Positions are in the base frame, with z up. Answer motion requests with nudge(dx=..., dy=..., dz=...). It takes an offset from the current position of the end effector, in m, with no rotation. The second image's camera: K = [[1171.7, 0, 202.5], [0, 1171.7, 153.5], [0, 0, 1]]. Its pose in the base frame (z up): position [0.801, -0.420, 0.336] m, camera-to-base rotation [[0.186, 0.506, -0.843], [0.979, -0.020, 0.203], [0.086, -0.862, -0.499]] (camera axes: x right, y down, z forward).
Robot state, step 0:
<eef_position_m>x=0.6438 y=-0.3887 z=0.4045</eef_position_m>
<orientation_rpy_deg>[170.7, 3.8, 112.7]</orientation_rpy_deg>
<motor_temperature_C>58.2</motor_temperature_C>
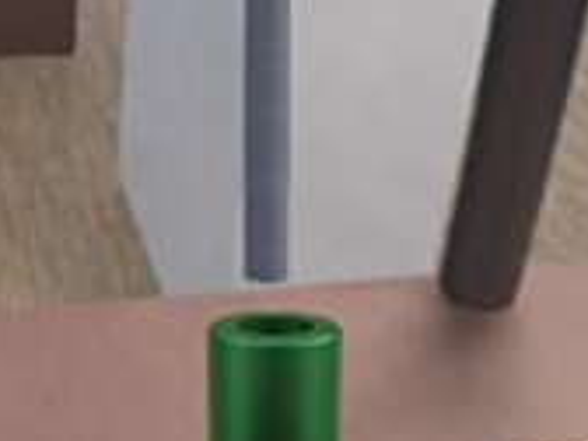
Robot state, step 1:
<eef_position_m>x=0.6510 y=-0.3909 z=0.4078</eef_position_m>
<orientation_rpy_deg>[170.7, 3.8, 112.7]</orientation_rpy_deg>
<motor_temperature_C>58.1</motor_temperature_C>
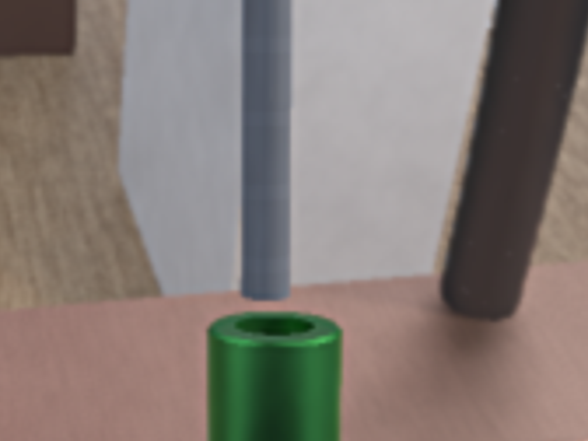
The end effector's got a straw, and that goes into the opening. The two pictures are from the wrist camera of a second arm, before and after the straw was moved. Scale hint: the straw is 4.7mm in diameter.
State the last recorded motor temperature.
58.1 C

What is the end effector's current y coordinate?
-0.3909

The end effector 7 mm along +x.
nudge(dx=0.0070, dy=0.0000, dz=0.0000)

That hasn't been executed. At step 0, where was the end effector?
x=0.6438 y=-0.3887 z=0.4045
